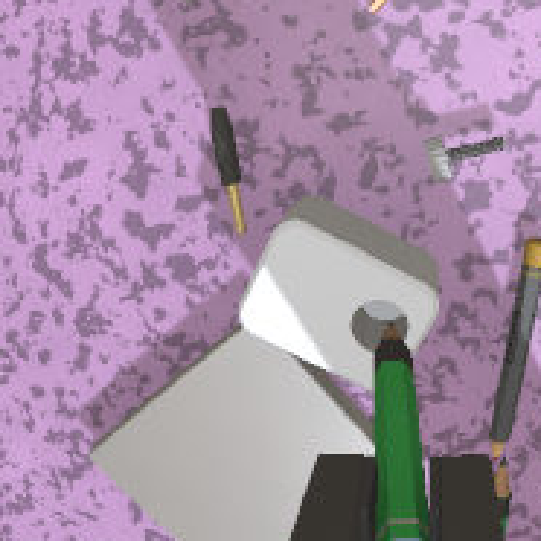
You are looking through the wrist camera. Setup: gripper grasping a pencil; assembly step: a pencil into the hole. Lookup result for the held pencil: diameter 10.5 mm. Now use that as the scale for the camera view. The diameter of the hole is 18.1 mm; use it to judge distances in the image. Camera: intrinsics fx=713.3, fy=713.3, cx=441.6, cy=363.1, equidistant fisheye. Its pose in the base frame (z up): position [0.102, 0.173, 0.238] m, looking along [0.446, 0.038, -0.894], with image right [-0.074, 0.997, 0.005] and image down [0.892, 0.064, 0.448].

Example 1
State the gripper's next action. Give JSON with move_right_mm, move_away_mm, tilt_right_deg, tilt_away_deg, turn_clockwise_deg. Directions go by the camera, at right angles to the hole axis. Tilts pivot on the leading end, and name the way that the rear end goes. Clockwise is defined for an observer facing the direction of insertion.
{"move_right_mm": -3.2, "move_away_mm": 7.1, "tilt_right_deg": -6, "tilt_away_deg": -4, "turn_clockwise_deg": 0}
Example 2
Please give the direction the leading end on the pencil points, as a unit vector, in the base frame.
[-0.07, -0.09, -0.99]
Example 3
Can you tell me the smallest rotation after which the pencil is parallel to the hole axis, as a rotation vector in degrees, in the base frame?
[5, -4, 0]
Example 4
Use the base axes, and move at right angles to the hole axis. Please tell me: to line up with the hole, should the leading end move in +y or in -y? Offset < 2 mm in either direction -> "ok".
-y
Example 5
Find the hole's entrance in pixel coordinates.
(379, 326)
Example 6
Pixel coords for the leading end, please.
(390, 322)
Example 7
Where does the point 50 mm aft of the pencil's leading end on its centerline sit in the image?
(396, 423)
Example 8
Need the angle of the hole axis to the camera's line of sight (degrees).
24°
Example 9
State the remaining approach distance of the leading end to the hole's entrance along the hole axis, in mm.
11.8 mm
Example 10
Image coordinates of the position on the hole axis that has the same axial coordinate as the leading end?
(376, 342)
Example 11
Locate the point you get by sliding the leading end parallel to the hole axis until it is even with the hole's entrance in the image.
(393, 307)
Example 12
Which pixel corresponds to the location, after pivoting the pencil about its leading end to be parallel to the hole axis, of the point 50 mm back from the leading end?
(377, 409)
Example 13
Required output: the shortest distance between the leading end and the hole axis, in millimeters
7.8 mm
